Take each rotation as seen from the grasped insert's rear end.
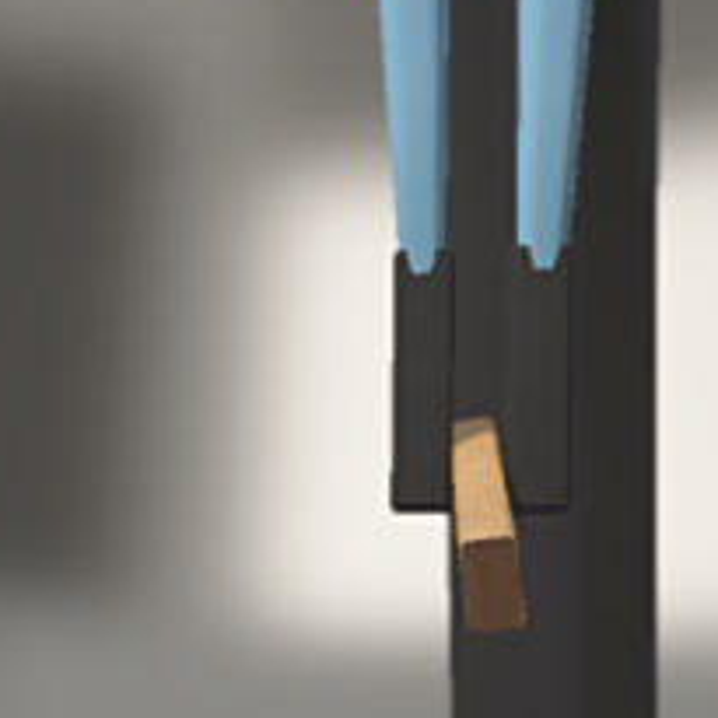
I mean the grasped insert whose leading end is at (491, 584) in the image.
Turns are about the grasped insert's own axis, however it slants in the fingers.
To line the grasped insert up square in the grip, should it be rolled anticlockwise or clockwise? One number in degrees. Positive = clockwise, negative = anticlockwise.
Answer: -8
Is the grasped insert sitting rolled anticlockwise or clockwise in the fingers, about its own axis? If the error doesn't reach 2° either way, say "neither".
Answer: Clockwise
